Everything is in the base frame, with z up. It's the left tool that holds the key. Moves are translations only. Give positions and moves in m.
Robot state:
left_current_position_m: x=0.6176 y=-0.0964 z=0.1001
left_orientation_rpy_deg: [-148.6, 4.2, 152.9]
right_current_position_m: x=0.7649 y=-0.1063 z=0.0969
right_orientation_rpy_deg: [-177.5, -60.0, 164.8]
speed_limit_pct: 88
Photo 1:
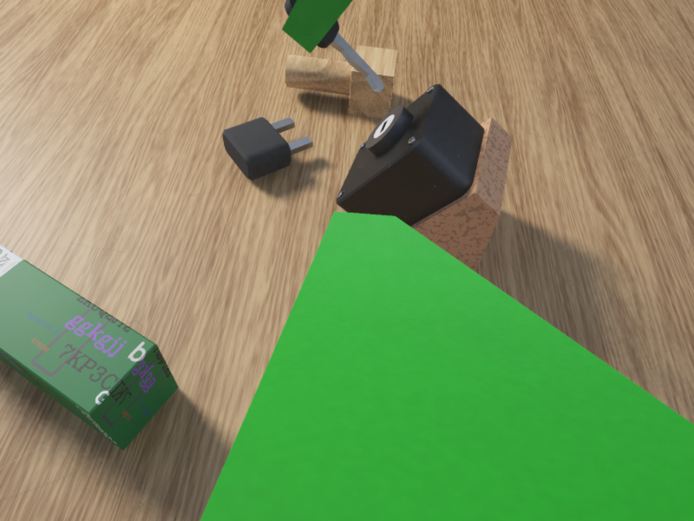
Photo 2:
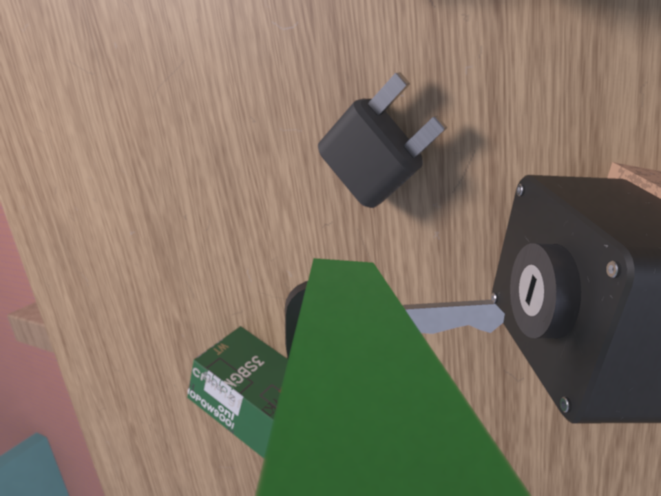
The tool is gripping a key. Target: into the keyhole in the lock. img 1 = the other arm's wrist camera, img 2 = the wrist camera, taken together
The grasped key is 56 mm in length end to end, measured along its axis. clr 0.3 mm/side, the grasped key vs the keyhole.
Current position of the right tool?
x=0.7649 y=-0.1063 z=0.0969

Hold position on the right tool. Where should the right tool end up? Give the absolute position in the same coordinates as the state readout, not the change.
x=0.7649 y=-0.1063 z=0.0969

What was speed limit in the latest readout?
88%
